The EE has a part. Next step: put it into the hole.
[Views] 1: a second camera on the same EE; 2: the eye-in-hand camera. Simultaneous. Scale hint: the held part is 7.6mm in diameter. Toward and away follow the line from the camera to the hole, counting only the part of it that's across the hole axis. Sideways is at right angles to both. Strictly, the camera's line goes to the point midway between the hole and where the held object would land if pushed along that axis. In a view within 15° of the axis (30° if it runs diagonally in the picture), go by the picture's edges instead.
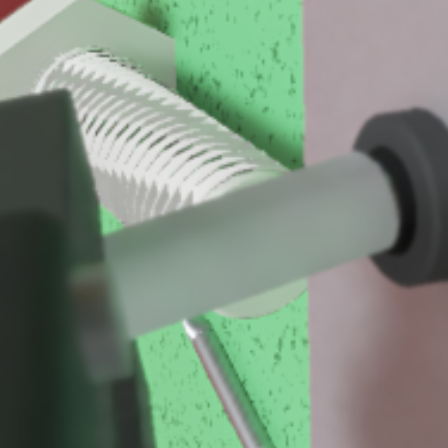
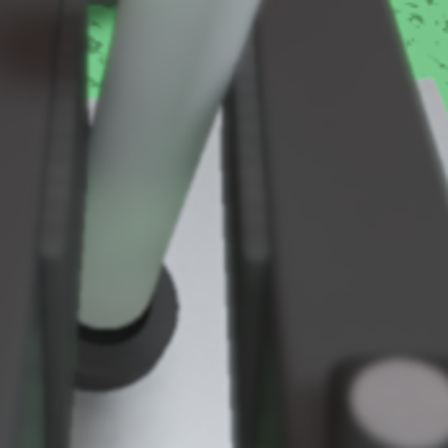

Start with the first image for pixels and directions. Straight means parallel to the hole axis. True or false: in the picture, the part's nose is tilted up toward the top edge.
True
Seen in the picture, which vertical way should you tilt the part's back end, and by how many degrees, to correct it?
Up, 9°
